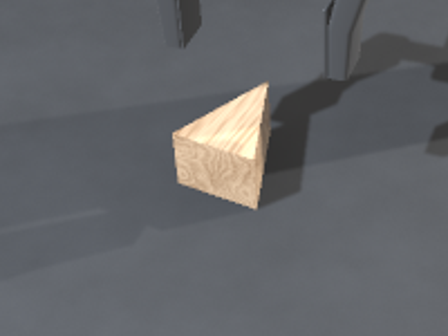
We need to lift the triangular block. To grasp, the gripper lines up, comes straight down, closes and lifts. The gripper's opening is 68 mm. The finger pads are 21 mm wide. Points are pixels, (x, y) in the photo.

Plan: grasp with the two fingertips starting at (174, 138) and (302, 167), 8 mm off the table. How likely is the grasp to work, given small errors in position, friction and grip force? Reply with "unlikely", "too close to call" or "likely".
likely
